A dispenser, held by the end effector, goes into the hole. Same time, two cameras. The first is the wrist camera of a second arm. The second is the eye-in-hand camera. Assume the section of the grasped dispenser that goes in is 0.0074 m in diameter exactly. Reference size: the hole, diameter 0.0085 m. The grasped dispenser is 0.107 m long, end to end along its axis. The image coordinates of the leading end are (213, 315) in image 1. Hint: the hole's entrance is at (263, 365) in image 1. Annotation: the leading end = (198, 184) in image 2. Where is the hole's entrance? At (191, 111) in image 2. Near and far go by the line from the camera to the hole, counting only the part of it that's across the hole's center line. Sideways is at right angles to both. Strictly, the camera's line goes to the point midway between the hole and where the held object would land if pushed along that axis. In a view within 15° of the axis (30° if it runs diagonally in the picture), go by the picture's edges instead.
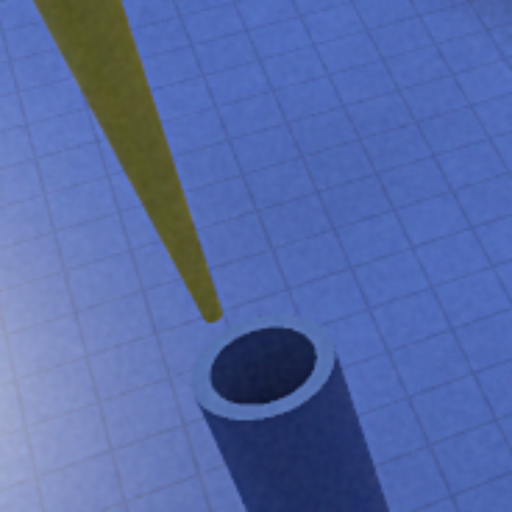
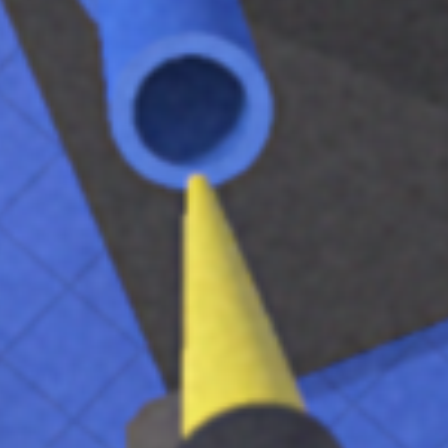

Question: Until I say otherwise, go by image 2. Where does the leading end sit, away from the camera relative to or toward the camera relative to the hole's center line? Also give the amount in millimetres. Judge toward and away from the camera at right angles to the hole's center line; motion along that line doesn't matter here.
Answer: Away, 2.8 mm
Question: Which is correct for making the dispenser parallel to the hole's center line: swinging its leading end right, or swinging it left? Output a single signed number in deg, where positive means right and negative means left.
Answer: 0
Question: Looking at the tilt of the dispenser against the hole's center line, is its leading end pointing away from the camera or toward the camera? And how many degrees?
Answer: 0 degrees
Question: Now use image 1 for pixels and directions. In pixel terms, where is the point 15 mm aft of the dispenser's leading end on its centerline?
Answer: (152, 172)
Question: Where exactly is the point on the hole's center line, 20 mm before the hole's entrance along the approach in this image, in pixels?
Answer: (194, 188)
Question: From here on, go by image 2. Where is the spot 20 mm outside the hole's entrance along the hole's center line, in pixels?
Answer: (208, 188)
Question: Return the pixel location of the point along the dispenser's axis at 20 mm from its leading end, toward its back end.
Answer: (216, 275)
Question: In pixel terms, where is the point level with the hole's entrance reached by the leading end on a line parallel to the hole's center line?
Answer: (191, 149)
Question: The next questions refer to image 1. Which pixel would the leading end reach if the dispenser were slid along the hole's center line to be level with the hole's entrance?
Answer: (244, 390)
